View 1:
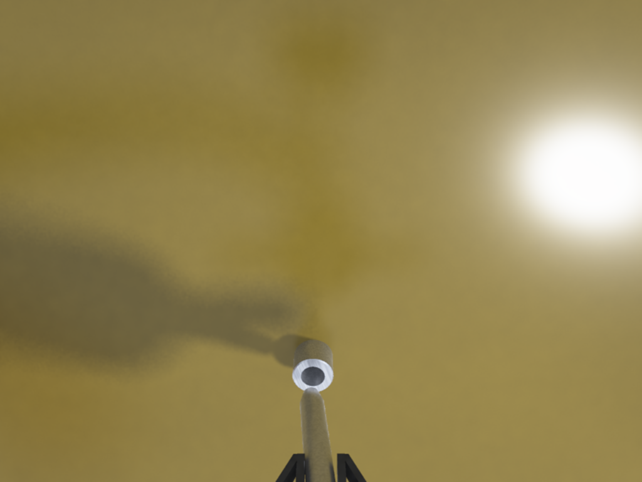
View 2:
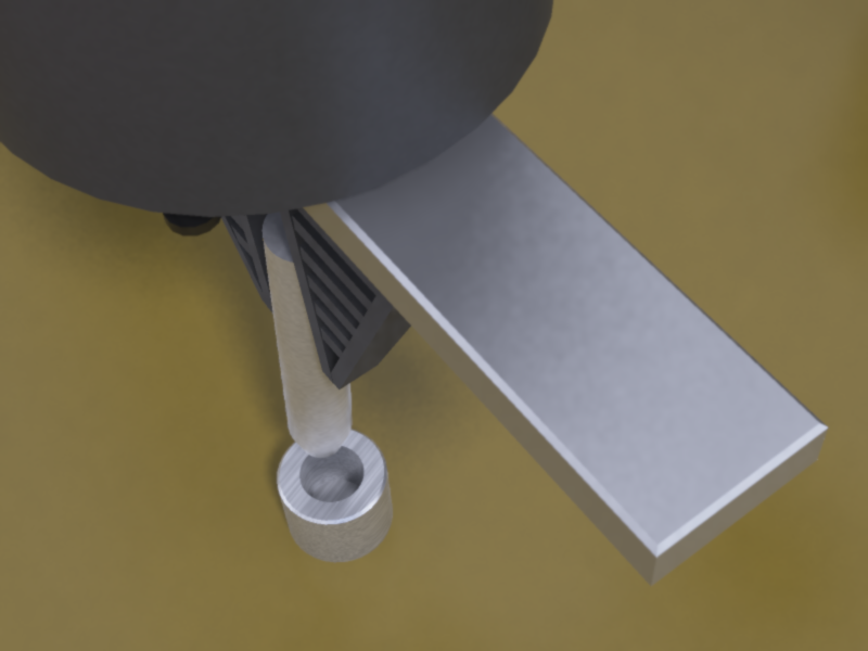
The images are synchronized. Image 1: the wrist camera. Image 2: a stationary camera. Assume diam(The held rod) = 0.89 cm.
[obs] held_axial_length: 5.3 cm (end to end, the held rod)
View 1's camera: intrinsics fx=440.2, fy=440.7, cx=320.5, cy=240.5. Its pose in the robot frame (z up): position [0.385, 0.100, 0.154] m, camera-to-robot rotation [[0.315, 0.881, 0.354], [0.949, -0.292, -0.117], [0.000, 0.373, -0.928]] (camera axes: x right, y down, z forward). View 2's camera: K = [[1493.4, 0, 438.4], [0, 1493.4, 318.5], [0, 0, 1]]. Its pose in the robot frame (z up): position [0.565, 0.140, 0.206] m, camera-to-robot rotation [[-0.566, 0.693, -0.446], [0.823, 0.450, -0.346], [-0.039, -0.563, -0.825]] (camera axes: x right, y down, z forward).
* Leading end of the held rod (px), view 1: (310, 393)
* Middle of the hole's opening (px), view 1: (312, 376)
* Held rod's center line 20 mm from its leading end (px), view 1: (315, 434)
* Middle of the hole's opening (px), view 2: (331, 473)
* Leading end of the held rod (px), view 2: (321, 438)
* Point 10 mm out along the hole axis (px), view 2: (324, 439)
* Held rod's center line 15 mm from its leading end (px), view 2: (317, 389)
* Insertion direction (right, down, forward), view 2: [0.04, 0.56, 0.83]
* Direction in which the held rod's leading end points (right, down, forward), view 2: [-0.03, 0.50, 0.86]
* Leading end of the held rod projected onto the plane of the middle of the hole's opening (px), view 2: (328, 471)
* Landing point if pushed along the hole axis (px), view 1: (311, 376)
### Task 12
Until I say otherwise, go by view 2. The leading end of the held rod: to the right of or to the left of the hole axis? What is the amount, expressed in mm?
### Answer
0 mm
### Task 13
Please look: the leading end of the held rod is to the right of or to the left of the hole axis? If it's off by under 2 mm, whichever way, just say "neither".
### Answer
neither
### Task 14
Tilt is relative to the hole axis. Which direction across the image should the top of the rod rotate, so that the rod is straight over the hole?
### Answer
Left
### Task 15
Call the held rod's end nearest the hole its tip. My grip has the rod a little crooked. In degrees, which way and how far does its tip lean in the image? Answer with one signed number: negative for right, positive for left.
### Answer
2.9°
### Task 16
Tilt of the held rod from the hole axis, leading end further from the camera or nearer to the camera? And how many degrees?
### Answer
4.7 degrees further
